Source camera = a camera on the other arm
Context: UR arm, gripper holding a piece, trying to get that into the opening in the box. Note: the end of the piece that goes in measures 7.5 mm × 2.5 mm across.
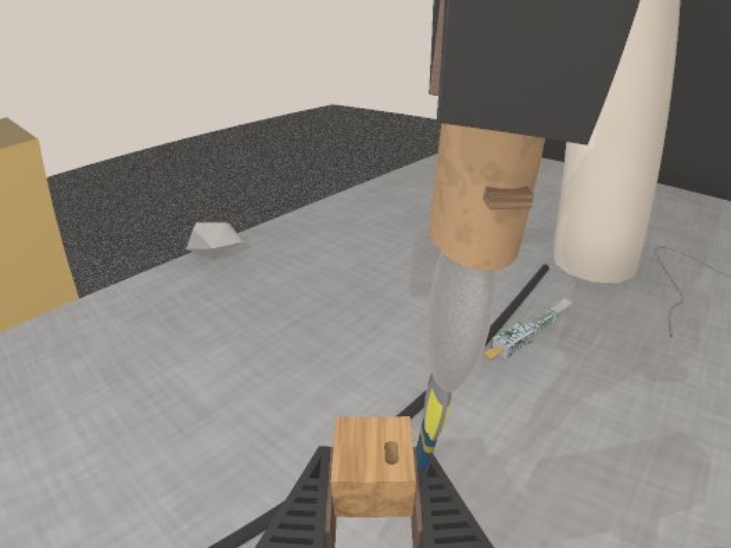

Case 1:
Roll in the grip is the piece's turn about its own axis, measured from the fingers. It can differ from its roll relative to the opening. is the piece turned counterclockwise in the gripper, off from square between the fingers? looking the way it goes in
yes

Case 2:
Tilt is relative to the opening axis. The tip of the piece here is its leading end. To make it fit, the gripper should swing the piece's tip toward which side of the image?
Right

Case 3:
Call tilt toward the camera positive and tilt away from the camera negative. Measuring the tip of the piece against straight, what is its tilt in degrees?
-10.2°

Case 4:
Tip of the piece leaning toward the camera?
No

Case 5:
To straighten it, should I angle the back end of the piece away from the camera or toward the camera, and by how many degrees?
Away from the camera, 10.2 degrees

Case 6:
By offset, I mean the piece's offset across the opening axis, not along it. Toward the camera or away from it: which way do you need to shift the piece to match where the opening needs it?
Away

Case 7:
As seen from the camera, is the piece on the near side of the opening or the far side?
near

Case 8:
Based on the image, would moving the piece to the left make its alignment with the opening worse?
No

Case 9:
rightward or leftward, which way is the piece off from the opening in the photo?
rightward
